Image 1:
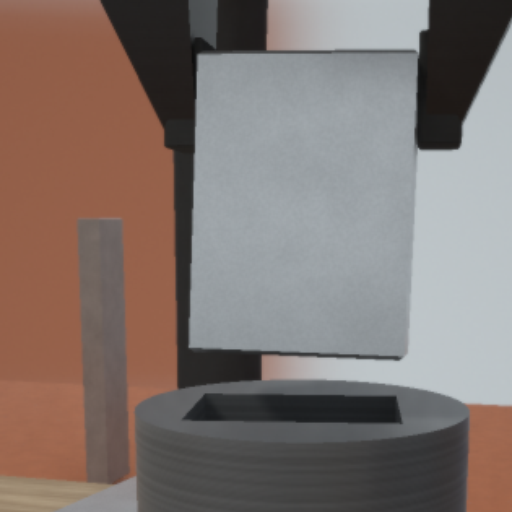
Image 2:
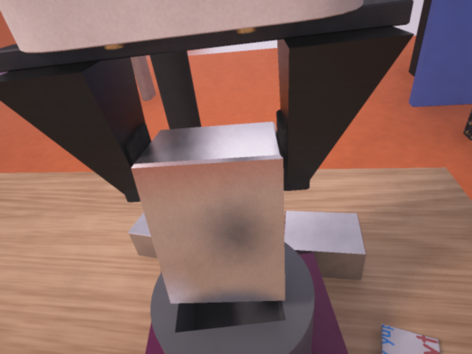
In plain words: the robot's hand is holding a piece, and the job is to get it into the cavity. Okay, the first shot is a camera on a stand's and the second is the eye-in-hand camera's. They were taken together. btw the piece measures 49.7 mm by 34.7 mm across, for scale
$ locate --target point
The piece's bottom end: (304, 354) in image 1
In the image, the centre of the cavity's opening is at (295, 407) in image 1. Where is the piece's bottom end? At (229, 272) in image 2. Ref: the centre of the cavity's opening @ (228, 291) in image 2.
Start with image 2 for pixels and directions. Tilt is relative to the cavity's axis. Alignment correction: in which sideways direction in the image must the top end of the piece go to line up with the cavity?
Left

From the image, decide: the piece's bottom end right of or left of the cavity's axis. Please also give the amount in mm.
2.2 mm right

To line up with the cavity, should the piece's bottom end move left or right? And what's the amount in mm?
2.2 mm left

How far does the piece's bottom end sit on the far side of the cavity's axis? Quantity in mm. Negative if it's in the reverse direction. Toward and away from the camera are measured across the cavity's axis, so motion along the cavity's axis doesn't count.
0.9

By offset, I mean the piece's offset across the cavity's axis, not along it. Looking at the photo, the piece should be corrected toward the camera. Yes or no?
Yes

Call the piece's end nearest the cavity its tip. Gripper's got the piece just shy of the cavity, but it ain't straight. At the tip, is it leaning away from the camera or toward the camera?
Toward

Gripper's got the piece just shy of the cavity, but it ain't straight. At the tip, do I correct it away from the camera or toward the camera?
Away

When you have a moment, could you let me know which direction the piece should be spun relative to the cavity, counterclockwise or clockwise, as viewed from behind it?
Counterclockwise

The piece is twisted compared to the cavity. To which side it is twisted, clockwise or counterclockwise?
Clockwise

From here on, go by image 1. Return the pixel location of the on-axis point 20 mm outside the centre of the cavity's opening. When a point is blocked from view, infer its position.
(295, 326)

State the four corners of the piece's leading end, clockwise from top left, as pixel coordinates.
(193, 351), (224, 349), (403, 356), (399, 360)

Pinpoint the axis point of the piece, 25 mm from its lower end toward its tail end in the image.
(308, 252)

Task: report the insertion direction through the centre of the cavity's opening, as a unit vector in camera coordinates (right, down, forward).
[0.00, 0.98, 0.17]

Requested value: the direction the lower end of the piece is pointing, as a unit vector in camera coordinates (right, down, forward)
[-0.04, 1.00, 0.07]

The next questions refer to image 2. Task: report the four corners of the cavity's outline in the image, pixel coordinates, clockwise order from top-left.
(182, 268), (273, 257), (285, 320), (174, 332)

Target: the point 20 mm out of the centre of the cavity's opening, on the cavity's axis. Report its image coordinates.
(223, 266)

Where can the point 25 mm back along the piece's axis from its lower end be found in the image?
(224, 232)

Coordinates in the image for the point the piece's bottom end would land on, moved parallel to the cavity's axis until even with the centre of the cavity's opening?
(232, 288)

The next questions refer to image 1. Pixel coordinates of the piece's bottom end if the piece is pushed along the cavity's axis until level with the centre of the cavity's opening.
(304, 406)

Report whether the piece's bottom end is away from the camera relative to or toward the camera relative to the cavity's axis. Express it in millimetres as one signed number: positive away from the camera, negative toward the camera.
1.1

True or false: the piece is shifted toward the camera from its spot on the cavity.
False
